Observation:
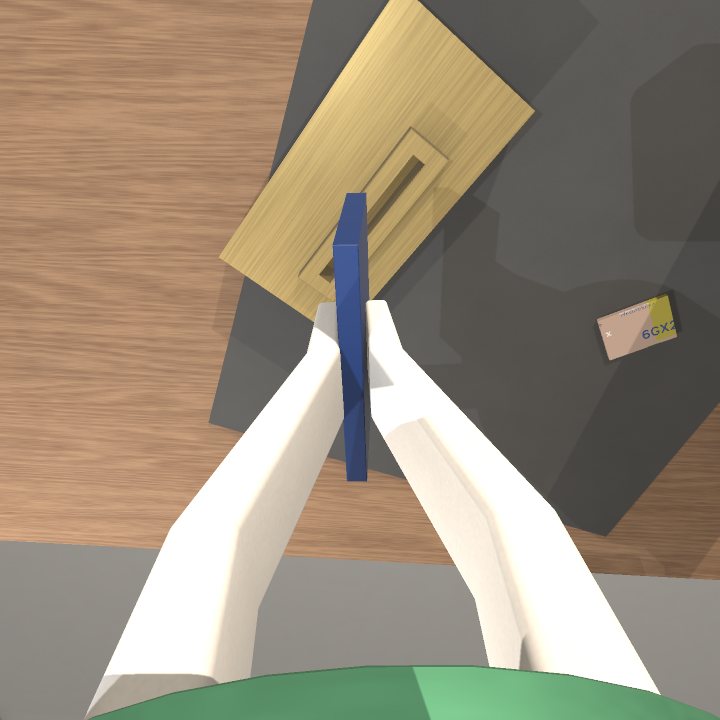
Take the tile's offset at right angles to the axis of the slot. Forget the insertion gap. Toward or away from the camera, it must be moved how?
Away from the camera

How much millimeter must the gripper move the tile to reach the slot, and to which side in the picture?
0.6 mm to the right

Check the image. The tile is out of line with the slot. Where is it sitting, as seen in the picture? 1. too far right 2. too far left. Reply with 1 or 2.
2

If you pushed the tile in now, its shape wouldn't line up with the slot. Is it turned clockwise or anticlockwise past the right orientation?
It's turned anticlockwise past it.

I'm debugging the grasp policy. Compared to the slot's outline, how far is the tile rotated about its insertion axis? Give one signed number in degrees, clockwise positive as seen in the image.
-39.5°

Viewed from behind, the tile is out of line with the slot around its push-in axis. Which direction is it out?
Counterclockwise
